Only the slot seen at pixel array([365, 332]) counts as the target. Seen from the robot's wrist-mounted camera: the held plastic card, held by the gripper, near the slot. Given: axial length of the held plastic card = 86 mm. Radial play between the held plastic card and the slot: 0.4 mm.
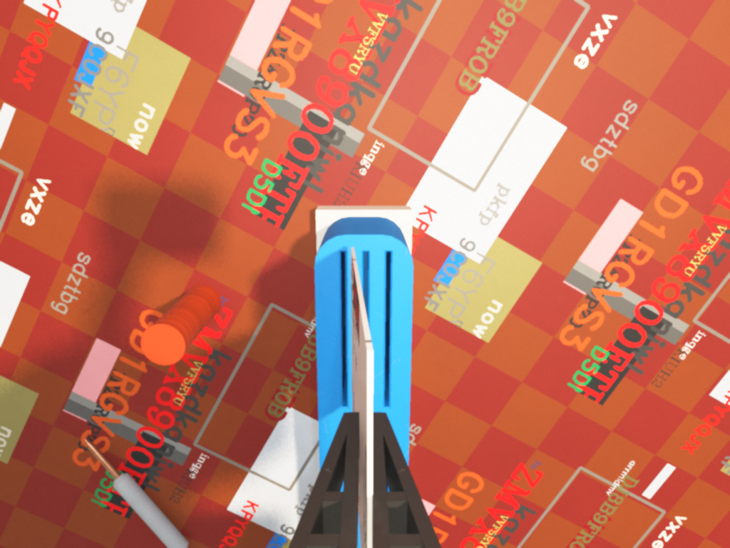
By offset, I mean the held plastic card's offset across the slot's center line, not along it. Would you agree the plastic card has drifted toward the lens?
Yes
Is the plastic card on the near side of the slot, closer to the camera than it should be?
Yes
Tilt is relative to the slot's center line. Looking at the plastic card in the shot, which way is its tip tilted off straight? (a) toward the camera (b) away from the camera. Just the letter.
b
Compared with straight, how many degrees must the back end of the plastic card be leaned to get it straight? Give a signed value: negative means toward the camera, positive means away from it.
+2°
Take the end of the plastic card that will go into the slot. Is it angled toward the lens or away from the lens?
Away from the lens
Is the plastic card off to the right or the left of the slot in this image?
The left
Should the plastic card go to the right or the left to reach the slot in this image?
The right
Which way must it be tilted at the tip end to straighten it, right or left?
right
